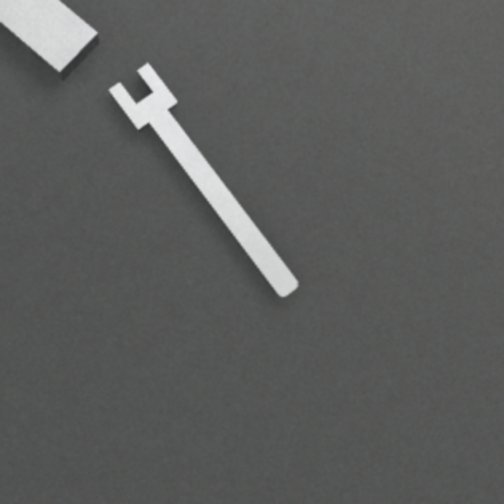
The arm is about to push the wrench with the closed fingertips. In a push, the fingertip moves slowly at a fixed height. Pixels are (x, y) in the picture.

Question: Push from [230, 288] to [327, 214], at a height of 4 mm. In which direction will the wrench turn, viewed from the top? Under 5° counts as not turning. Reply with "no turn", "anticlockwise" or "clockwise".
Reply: anticlockwise

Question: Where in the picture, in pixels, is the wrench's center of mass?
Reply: [198, 172]

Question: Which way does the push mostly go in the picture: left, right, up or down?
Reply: right
